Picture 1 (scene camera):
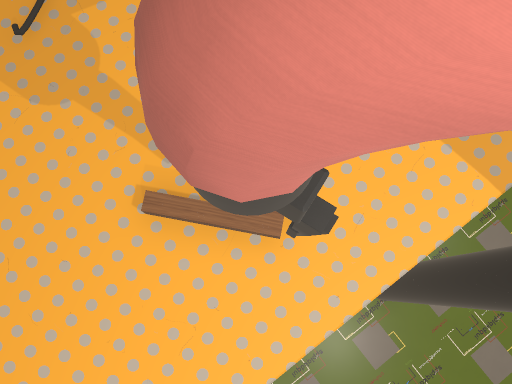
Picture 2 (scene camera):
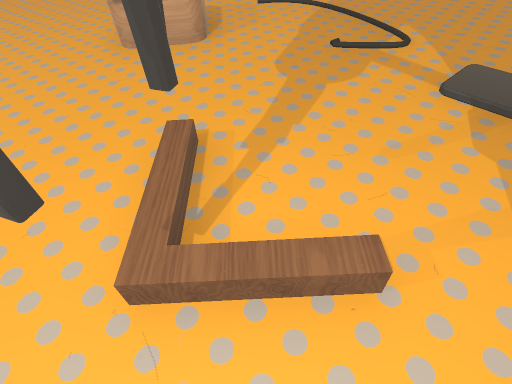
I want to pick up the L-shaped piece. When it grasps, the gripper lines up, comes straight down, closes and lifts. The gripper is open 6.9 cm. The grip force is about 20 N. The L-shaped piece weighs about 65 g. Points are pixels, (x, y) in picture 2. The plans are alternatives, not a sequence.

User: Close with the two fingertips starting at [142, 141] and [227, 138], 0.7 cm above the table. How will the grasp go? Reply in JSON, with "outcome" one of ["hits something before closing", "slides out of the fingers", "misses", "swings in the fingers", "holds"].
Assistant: {"outcome": "holds"}

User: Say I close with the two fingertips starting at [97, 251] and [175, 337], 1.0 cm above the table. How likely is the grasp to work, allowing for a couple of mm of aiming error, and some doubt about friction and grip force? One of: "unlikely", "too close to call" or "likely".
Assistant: unlikely

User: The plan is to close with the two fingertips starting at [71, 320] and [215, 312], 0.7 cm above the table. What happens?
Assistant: The fingers miss it, and close on air.

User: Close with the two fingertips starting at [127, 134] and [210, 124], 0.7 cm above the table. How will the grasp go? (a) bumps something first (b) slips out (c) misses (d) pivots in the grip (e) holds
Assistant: c

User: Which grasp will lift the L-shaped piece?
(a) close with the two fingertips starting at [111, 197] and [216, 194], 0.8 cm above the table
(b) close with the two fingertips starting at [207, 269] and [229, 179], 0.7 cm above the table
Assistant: (a)

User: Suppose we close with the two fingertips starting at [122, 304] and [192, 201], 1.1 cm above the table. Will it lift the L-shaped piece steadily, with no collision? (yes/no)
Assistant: yes

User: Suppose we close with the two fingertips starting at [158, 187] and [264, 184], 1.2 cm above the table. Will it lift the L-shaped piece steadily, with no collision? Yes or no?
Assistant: No

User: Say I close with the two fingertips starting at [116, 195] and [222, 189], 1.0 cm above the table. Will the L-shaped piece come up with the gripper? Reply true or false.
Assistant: true

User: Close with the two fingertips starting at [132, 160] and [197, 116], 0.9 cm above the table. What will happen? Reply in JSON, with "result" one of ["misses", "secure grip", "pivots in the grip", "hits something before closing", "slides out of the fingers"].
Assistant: {"result": "slides out of the fingers"}
